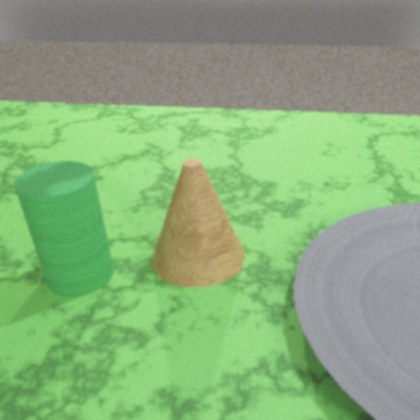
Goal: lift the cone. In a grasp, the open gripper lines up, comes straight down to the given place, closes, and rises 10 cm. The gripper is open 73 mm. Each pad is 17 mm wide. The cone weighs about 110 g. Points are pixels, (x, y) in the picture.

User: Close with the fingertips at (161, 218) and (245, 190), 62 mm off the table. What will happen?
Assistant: It slips out as the fingers close.
